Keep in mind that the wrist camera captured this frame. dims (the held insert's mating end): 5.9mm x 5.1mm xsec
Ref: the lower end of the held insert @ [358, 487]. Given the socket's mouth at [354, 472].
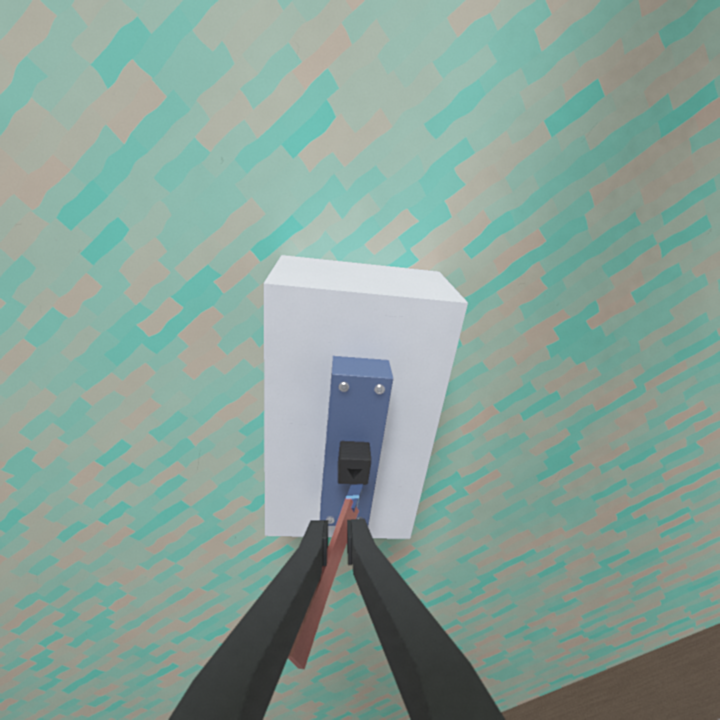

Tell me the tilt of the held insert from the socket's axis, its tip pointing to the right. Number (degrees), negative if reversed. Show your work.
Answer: Tip at [358, 487]
50 mm back along its center line: [313, 612]
If it were straight, that would be at [365, 608]
The difference has a component of 53.4 px to the left
At about 3.19 px/mm, that's 53.4 / 3.19 = 16.7 mm
Its rear end leans asin(16.7 / 50) = 20° that way, so its tip points to the right
=> 20

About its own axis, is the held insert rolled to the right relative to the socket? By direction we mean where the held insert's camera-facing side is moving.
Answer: no

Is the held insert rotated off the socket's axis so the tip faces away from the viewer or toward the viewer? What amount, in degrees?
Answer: 6° toward

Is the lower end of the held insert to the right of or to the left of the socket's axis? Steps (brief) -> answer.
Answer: Tip at [358, 487], socket at [354, 472]
Gap along the axis ≈ 8.7 mm
Pushed straight in, it lands at [357, 472]
Its miss has a component of 3.4 px to the right
Scale that way ≈ 2.25 px/mm
Offset = 3.4 / 2.25 = 1.5 mm
=> right
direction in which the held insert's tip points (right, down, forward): [0.27, -0.53, 0.80]
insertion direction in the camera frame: [-0.07, -0.46, 0.89]
